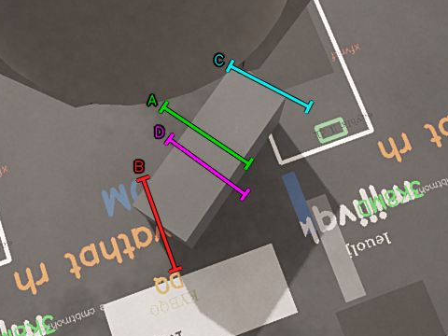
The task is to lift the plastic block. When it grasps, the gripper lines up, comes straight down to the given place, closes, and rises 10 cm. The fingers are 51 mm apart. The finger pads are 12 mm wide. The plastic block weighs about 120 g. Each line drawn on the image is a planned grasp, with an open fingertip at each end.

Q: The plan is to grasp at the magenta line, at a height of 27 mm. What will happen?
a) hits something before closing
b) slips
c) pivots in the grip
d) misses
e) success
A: e
